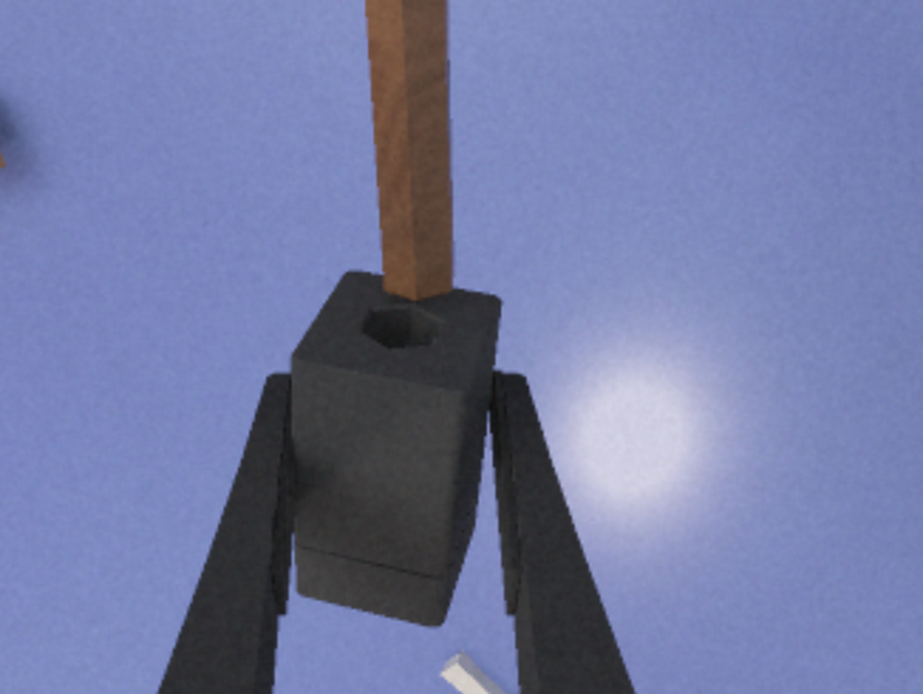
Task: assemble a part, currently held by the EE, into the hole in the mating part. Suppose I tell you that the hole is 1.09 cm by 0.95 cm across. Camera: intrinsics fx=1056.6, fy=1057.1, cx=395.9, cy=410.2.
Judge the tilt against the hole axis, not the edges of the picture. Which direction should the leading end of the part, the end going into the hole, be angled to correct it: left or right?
left

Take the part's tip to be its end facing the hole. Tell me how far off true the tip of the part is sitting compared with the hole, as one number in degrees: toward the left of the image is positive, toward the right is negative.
-6°

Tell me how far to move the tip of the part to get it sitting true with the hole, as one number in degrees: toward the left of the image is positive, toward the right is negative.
6°

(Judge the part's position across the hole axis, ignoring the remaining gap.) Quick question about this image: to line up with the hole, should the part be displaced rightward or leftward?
It should be displaced leftward.

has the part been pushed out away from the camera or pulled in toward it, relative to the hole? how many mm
pushed out away from the camera, 9.8 mm

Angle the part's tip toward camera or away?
away

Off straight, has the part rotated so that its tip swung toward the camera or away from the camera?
Toward the camera

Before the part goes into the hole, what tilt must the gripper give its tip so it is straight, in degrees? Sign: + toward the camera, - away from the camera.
-2°

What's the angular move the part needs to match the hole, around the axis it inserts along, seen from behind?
9 degrees clockwise

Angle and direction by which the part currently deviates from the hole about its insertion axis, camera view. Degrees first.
9° counterclockwise
